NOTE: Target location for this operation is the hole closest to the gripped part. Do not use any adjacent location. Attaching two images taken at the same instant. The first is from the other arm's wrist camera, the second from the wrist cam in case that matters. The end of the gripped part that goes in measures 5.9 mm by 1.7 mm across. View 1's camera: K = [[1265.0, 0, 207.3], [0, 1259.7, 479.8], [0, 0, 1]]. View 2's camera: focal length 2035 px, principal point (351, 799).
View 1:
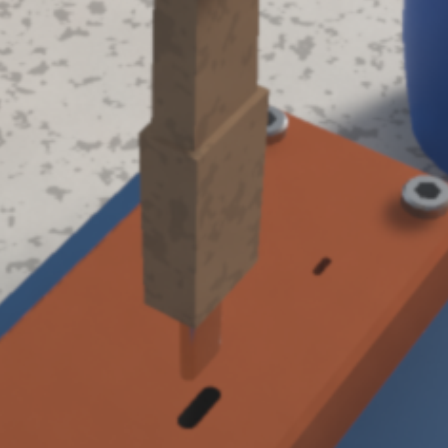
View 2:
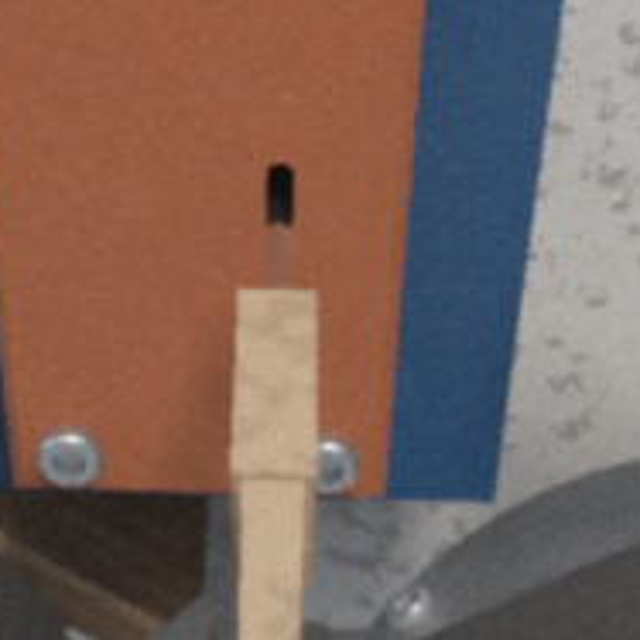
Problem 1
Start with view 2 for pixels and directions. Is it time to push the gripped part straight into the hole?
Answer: Yes. It's lined up and straight, so push it straight in.
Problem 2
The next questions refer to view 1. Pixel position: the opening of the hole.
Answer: (199, 407)
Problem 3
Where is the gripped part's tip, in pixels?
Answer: (200, 361)
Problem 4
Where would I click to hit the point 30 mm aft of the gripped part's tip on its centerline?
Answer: (204, 115)
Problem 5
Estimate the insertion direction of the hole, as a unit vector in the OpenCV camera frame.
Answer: [-0.02, 0.57, 0.82]
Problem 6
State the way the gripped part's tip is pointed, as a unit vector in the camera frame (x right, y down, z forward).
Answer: [-0.02, 0.57, 0.82]
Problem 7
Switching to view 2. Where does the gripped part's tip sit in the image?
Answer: (278, 253)
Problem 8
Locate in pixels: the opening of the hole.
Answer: (280, 197)
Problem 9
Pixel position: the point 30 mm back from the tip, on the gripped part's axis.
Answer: (272, 526)
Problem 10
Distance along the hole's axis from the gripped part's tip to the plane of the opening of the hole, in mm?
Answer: 7.2 mm
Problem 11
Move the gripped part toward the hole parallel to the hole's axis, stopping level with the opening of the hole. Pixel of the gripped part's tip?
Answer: (280, 197)
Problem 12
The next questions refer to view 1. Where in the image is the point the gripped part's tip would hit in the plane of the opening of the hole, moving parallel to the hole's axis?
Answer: (199, 407)
